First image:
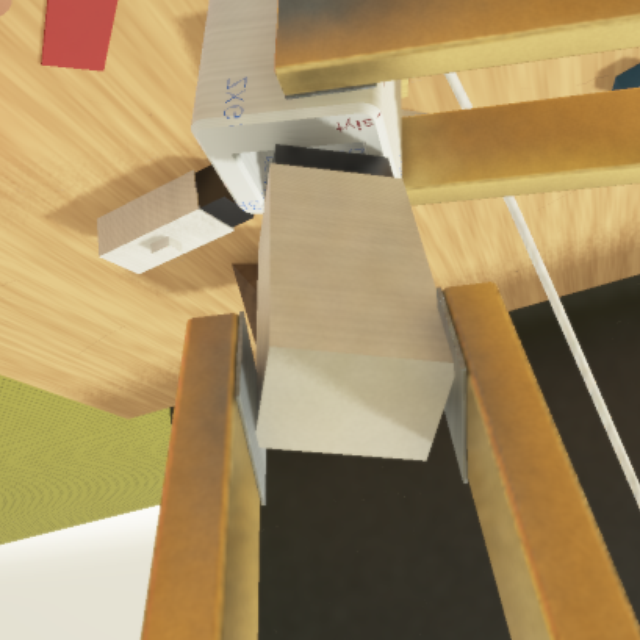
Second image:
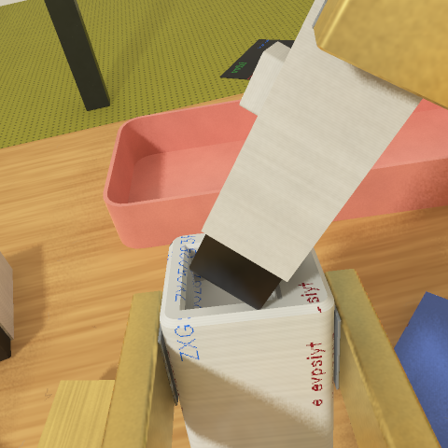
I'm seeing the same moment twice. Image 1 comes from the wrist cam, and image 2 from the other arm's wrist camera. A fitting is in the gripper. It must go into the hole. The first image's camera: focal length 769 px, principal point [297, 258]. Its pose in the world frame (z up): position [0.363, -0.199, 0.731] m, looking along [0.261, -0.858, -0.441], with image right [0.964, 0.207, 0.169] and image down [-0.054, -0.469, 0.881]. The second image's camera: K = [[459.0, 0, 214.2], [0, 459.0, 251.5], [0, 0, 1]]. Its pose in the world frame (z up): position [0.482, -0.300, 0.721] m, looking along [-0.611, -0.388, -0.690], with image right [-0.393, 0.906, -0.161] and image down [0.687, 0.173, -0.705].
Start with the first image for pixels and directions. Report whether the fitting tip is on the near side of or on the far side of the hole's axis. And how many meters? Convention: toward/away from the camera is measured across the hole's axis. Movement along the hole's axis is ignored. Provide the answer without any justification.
Near side, 0.0042 m
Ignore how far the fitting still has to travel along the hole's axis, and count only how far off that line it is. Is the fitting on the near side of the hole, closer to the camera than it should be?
Yes
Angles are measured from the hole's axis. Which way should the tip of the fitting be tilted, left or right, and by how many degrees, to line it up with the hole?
Right, 4 degrees
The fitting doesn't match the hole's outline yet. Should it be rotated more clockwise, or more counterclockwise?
It should be rotated more counterclockwise.
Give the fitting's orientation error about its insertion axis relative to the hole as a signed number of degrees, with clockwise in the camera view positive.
22°
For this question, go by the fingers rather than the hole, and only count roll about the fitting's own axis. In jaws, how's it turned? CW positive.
+16°
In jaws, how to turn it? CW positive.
-16°
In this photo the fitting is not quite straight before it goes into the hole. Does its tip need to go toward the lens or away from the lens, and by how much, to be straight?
Toward the lens, 31°
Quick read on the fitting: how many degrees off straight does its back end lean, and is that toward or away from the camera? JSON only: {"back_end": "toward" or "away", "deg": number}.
{"back_end": "toward", "deg": 31}
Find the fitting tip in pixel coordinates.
[325, 185]
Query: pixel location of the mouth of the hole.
[309, 176]
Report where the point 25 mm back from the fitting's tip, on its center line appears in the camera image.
[332, 246]
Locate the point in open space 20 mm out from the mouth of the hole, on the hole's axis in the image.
[304, 255]
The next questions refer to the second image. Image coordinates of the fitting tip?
[239, 261]
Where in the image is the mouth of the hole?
[228, 268]
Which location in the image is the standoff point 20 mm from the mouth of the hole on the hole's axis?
[218, 196]
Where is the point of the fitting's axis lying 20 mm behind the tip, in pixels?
[278, 198]
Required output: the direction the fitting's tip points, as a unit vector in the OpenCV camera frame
[-0.37, 0.68, 0.64]
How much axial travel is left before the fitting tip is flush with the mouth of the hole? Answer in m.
0.0047 m
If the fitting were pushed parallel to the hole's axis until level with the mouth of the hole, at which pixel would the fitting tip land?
[241, 277]
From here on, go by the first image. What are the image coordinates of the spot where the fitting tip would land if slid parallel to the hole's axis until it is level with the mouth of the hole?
[326, 167]
